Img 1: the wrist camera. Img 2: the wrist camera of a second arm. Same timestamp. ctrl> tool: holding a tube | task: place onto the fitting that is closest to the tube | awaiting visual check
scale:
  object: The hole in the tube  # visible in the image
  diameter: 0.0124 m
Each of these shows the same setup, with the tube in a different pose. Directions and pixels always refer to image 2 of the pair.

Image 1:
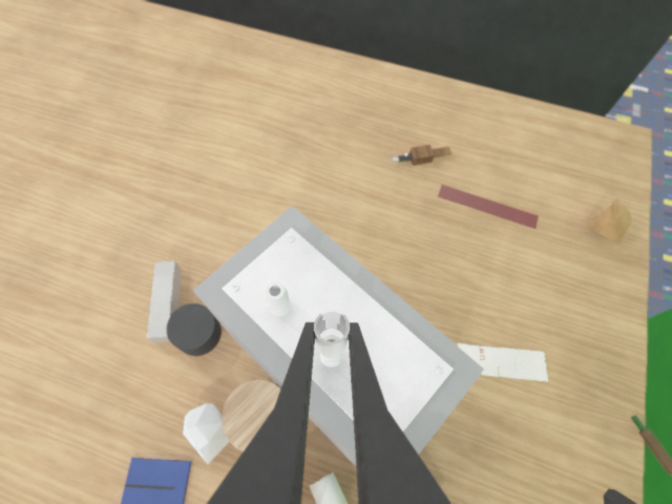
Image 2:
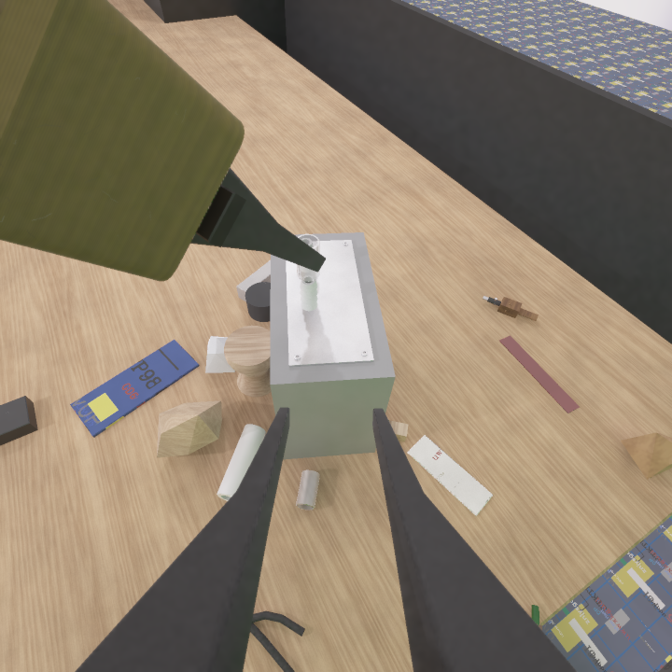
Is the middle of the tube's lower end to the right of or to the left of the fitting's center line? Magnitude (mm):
0.0 mm

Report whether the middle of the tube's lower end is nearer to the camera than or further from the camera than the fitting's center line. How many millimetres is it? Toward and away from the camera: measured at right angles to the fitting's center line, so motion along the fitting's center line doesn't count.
0.0 mm
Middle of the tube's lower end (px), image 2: [308, 274]
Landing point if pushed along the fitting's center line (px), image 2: [308, 280]

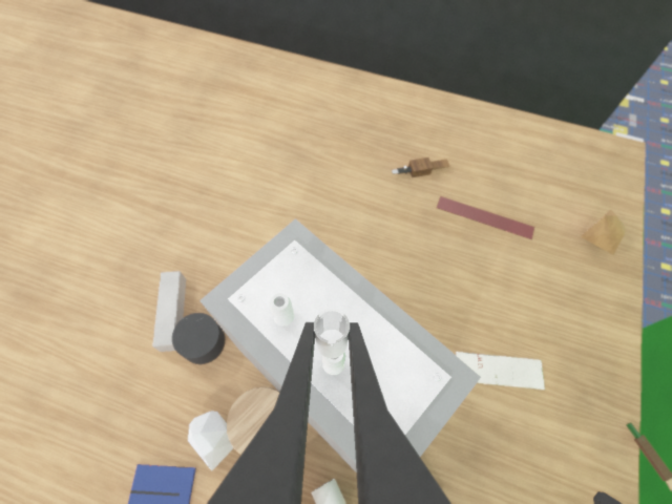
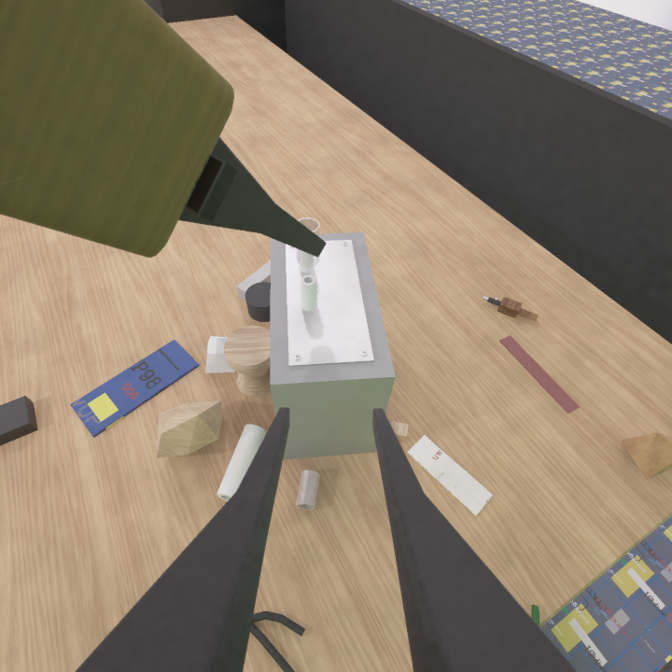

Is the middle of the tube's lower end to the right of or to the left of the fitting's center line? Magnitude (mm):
0.2 mm right

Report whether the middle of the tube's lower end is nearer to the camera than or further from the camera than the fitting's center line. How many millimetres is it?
1.8 mm further
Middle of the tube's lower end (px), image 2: [308, 260]
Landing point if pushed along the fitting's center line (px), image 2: [308, 278]

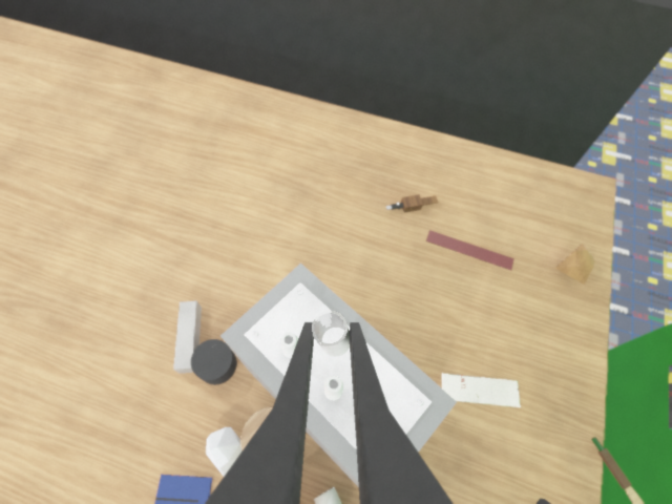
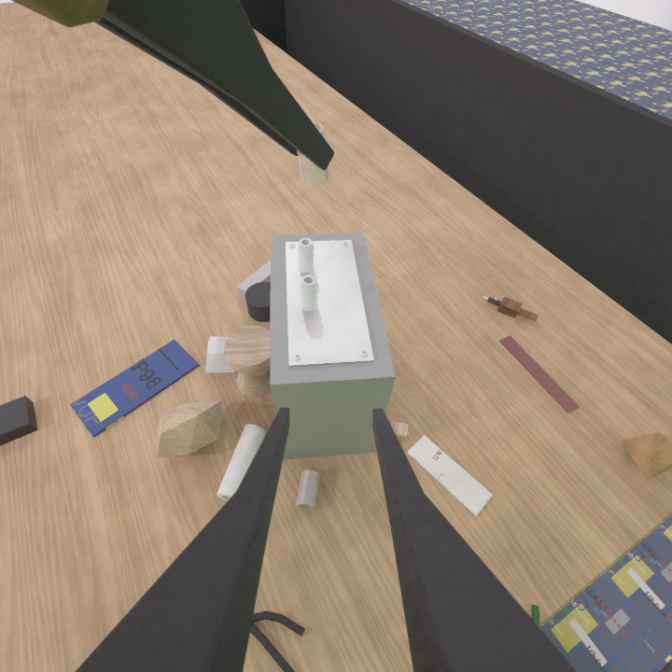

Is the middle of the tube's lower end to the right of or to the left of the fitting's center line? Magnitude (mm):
5.2 mm right

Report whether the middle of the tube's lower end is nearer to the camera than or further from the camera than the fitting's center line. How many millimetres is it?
5.2 mm further
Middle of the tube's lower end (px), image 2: [315, 179]
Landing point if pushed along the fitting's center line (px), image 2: [316, 274]
